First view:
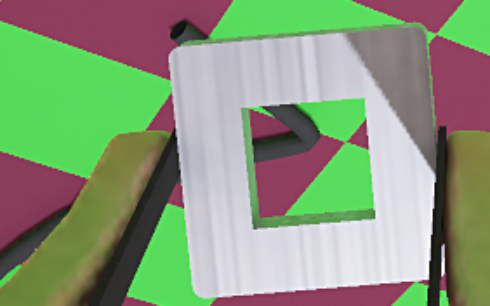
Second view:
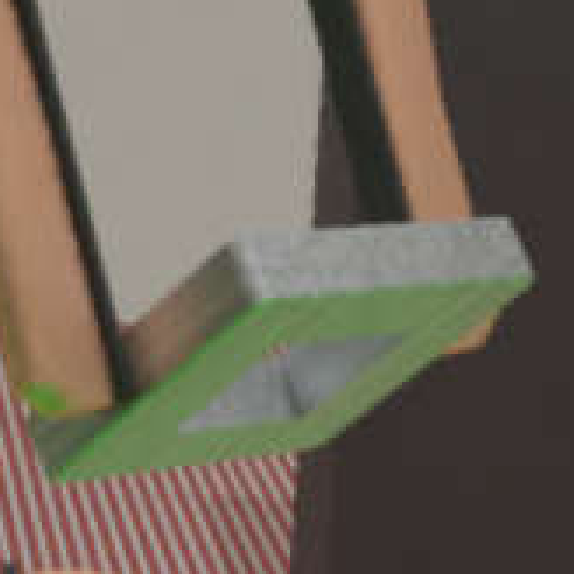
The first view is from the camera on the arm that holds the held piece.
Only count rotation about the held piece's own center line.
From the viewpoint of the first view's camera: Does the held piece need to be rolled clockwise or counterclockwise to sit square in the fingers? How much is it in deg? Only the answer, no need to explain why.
Clockwise, 5 degrees
